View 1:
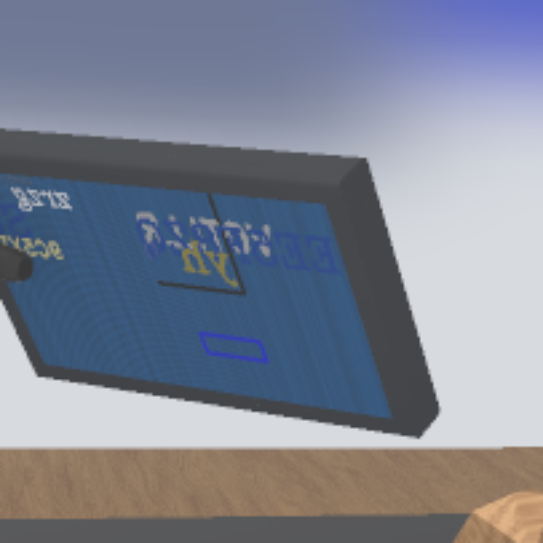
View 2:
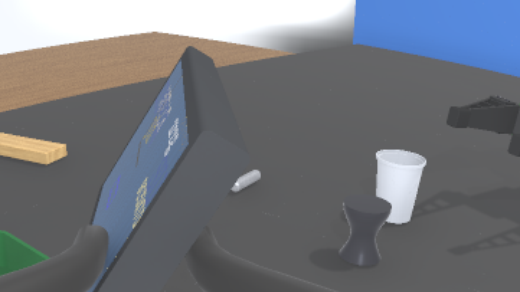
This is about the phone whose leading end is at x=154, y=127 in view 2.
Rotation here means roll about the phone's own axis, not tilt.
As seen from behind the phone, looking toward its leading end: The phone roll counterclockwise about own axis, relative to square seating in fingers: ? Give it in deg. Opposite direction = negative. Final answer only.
-31

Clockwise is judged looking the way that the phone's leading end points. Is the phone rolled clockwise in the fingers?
Yes

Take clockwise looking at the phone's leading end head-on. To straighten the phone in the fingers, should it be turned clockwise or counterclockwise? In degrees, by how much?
Clockwise, 31°

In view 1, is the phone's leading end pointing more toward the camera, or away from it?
Toward

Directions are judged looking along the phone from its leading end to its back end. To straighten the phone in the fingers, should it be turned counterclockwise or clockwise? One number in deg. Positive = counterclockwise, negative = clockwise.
-31
